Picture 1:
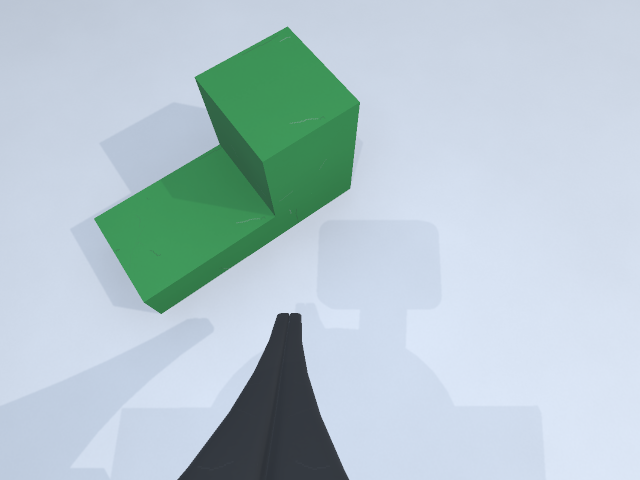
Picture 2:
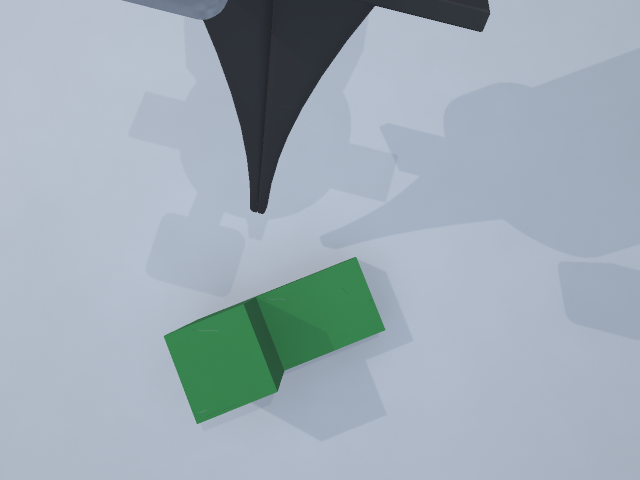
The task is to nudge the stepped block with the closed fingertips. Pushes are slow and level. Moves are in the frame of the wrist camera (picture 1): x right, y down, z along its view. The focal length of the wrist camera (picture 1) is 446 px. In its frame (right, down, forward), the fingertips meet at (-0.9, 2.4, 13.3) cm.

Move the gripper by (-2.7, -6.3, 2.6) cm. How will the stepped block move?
It slides along with almost no turn.
